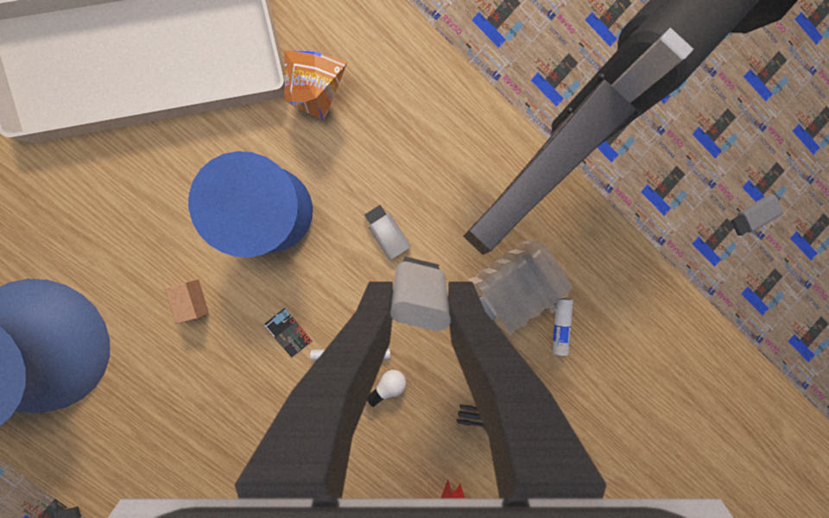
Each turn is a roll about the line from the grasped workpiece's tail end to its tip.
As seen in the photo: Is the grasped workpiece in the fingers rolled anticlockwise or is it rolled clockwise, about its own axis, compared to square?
Clockwise

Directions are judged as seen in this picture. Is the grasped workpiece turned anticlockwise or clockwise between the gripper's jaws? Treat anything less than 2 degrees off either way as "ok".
Clockwise

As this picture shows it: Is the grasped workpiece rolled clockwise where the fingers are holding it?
Yes
